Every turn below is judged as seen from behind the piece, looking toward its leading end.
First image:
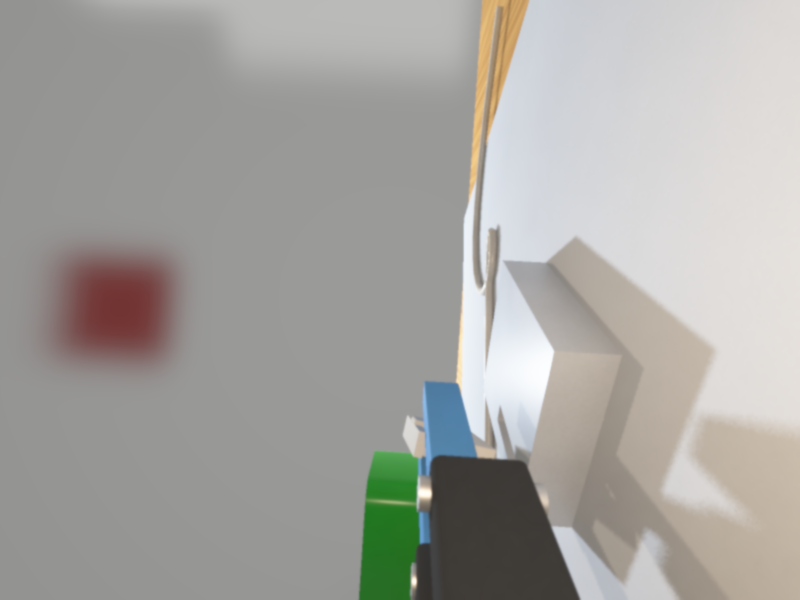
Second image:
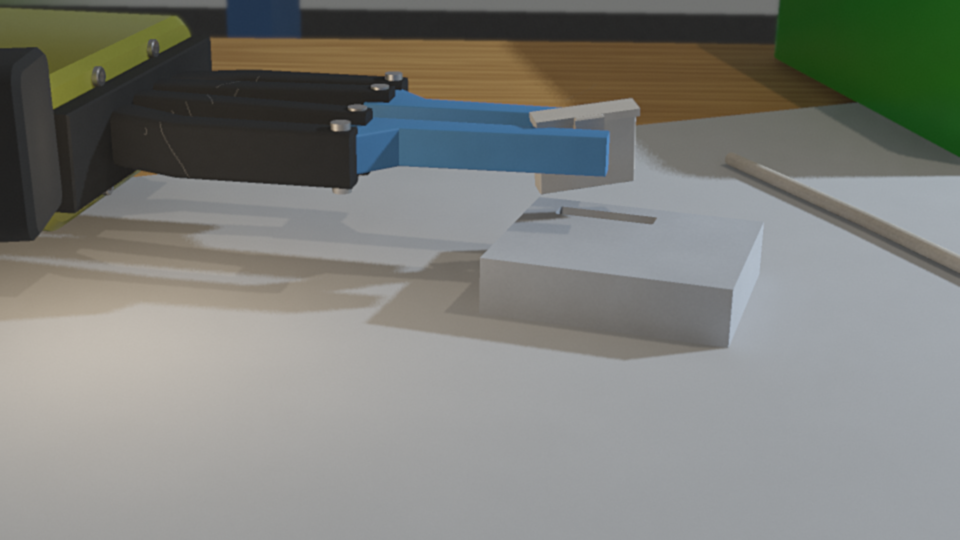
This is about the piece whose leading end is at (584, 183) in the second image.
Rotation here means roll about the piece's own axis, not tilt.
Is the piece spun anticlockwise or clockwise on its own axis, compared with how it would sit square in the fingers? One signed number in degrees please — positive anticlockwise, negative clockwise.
23
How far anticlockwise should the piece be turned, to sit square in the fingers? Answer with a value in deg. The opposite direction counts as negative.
-23
